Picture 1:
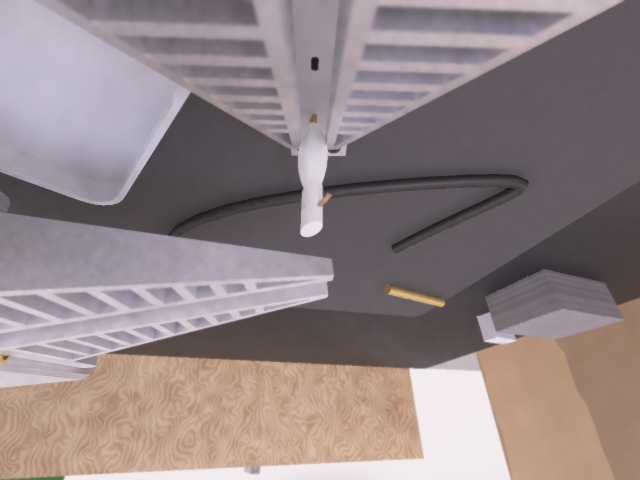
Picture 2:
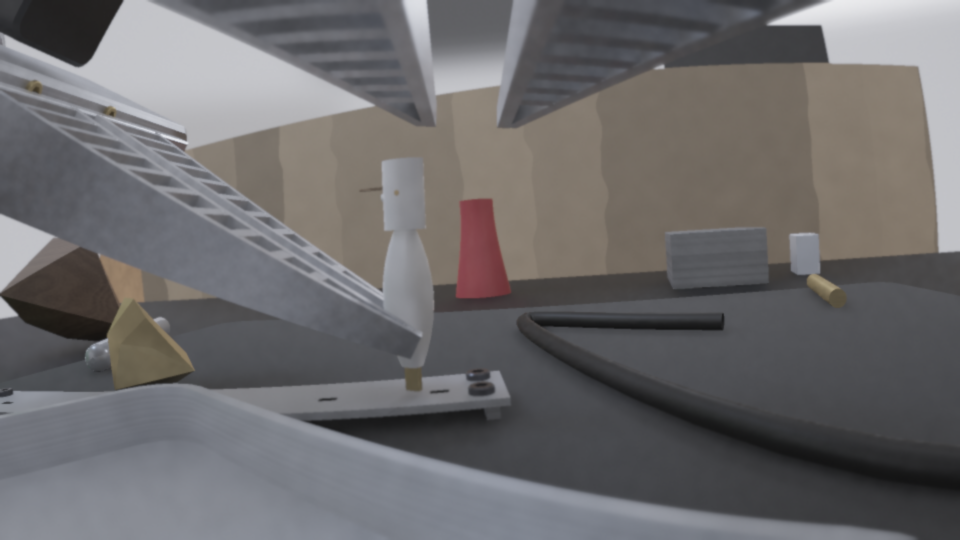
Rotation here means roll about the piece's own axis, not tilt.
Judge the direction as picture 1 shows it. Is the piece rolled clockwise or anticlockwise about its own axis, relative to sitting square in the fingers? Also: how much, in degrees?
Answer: Clockwise, 27 degrees
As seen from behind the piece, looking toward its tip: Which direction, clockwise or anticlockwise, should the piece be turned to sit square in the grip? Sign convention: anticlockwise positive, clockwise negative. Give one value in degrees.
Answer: 27
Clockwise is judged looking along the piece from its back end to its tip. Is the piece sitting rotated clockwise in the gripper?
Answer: Yes
